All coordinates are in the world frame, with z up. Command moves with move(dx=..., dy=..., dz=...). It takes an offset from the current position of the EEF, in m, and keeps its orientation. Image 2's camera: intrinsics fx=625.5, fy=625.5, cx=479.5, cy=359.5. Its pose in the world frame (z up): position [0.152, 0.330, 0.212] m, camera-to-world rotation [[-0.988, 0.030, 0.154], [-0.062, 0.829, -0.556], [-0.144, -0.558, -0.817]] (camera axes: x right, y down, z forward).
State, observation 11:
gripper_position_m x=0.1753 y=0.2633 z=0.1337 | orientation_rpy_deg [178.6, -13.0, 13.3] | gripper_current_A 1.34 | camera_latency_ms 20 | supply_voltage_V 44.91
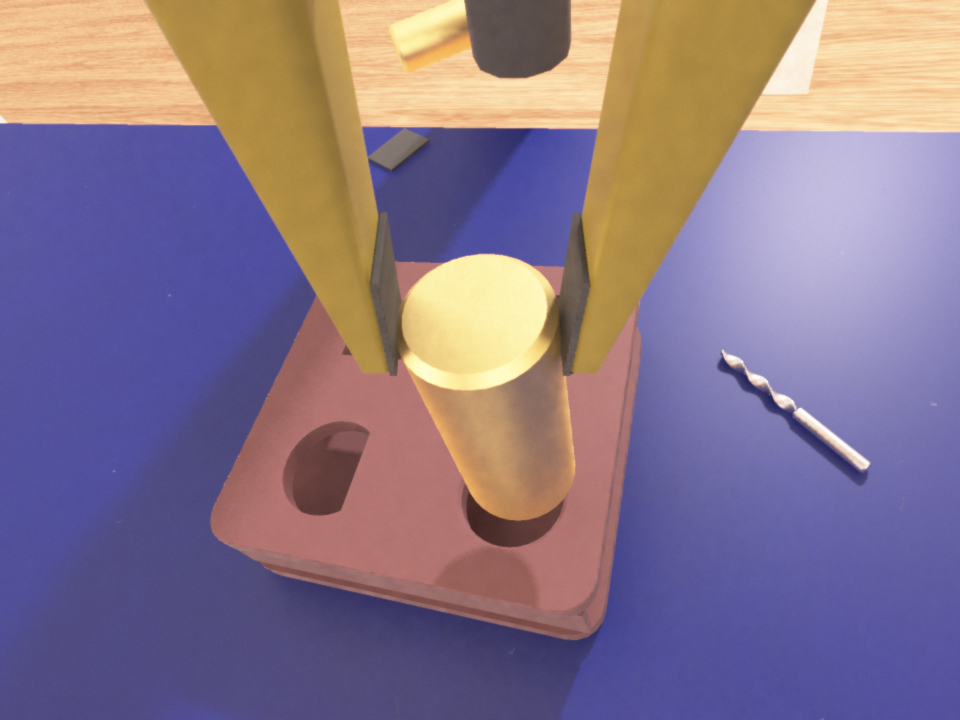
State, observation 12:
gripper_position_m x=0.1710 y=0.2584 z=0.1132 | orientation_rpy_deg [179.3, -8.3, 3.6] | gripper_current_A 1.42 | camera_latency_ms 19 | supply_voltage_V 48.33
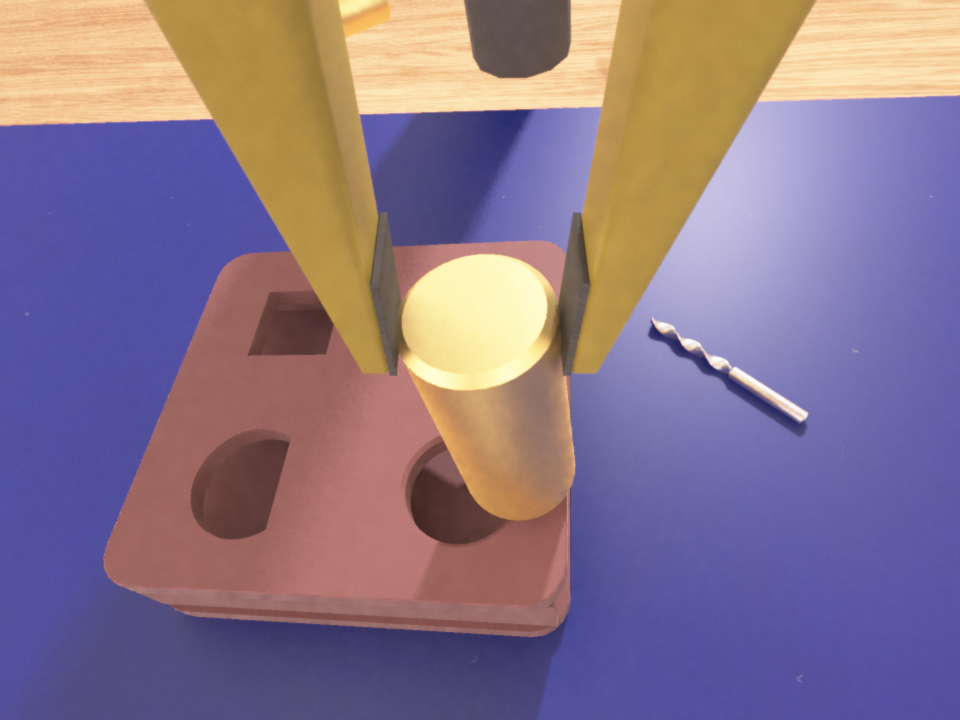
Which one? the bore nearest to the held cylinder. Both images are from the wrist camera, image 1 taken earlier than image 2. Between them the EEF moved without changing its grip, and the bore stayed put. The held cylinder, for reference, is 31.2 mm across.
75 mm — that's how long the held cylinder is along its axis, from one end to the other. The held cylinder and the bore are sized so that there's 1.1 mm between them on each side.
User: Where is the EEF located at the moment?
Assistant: x=0.1710 y=0.2584 z=0.1132
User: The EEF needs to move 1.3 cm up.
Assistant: move(dx=0.0000, dy=0.0000, dz=0.0130)
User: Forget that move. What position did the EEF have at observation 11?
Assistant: x=0.1753 y=0.2633 z=0.1337
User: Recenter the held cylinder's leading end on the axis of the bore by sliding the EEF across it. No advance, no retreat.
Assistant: move(dx=0.0175, dy=0.0038, dz=0.0000)
